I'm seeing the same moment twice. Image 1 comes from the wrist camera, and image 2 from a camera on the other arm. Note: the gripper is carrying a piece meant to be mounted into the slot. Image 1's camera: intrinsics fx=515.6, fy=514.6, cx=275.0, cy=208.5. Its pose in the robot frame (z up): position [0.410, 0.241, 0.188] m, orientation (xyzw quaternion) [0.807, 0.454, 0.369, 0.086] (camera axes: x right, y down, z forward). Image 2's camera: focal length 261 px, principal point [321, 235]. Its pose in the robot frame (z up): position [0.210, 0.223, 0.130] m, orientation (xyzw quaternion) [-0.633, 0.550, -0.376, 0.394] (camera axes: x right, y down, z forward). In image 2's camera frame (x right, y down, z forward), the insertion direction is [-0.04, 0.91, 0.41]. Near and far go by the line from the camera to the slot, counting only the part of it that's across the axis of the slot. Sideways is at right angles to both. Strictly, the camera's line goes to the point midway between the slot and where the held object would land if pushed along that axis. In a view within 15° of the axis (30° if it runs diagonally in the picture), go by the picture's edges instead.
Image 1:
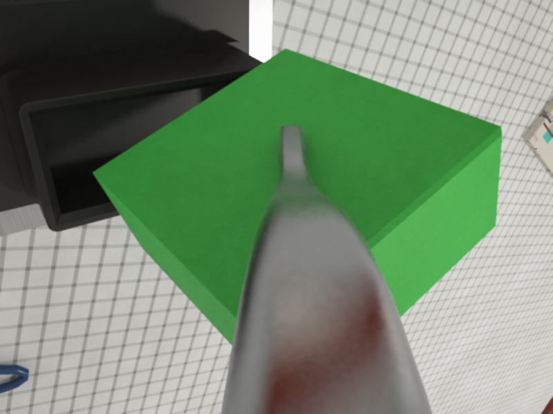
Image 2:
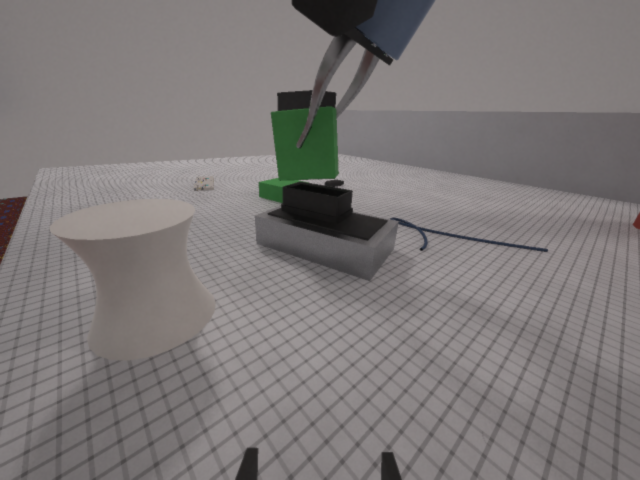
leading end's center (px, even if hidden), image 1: [212, 146]
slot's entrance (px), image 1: [167, 146]
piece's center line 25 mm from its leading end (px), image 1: [268, 184]
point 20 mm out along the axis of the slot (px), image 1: [196, 177]
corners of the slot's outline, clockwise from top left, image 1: [39, 118], [262, 80], [261, 167], [62, 218]
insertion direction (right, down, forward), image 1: [-0.52, -0.47, 0.71]
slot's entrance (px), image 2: [317, 188]
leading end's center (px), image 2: [309, 177]
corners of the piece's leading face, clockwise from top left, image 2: [279, 180], [287, 176], [337, 175], [334, 178]
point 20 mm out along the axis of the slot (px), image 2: [318, 169]
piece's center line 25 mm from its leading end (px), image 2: [307, 153]
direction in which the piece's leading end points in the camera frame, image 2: [0.06, 0.93, 0.36]
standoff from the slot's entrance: 11 mm
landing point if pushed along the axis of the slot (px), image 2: [309, 187]
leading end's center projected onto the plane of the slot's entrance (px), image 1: [195, 132]
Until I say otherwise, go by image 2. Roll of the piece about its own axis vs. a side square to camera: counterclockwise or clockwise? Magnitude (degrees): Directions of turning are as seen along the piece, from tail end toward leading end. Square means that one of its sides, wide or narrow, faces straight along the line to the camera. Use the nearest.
13 degrees clockwise
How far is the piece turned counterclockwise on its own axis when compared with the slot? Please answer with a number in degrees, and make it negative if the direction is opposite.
20
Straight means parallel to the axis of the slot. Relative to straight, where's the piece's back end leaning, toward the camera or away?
It's leaning away from the camera.
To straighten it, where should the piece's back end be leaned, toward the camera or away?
It should be leaned toward the camera.
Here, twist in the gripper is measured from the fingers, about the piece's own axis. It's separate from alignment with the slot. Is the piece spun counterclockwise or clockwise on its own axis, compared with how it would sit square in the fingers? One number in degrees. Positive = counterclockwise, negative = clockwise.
18
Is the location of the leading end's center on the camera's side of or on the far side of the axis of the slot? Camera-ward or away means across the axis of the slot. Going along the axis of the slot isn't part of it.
far side
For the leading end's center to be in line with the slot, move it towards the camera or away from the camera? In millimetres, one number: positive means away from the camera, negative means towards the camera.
-2
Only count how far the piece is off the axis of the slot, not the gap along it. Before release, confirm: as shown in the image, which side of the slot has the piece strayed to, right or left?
Left
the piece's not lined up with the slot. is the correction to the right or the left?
to the right
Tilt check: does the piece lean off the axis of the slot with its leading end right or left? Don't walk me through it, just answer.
right
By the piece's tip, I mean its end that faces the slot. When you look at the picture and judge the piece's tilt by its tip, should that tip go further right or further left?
The tip should go further left.
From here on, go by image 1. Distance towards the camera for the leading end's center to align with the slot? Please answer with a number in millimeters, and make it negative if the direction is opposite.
3
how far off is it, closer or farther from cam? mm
farther, 3 mm
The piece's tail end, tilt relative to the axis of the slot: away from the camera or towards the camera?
away
